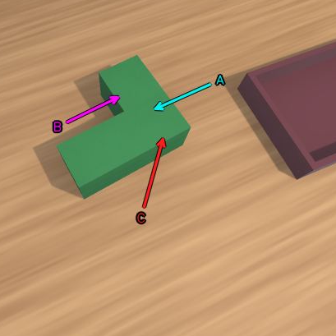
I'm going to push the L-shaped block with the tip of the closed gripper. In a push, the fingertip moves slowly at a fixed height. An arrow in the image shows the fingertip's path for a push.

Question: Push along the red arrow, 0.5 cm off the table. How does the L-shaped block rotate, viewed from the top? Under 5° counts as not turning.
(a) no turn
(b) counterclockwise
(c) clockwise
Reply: b
